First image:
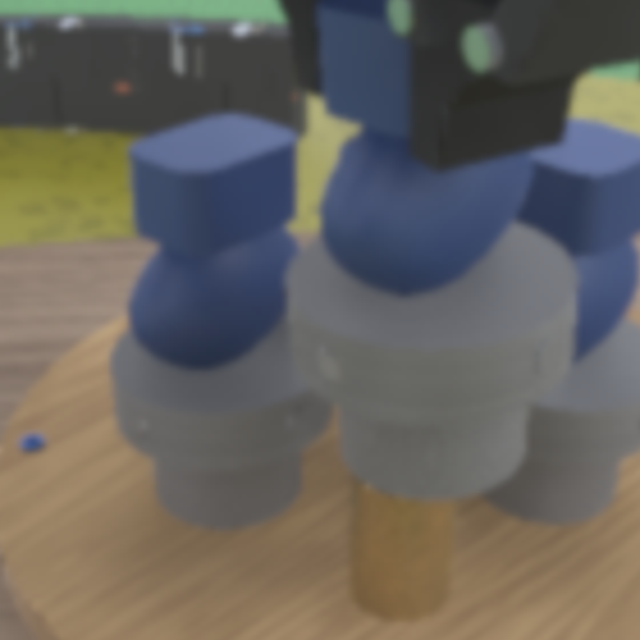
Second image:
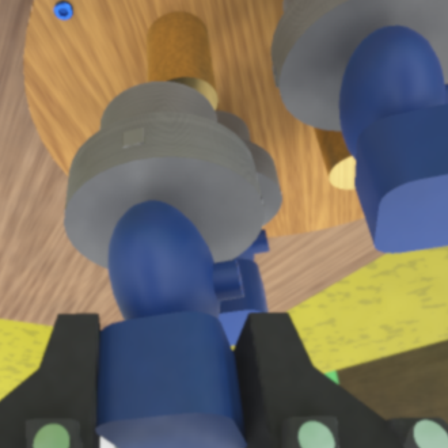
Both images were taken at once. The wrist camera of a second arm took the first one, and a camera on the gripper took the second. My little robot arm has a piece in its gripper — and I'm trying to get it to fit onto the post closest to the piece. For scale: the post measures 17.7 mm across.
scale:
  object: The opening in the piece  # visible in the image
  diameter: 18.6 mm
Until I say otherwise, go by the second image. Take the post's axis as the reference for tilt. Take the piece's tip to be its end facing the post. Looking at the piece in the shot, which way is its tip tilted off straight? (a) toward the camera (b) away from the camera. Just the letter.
b

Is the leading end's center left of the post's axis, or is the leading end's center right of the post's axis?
left

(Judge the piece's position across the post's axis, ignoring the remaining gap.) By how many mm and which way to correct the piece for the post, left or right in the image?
6.5 mm right
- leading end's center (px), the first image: [433, 443]
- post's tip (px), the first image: [406, 464]
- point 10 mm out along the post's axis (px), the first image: [409, 412]
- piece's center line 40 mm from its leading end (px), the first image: [430, 208]
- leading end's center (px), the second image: [158, 128]
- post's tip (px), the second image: [182, 104]
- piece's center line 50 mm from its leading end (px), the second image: [168, 316]
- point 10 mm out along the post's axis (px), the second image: [185, 132]
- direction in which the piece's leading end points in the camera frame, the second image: [-0.01, -0.77, 0.64]
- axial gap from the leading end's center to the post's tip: 8.0 mm
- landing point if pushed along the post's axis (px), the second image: [157, 105]
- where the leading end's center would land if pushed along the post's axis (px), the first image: [430, 484]
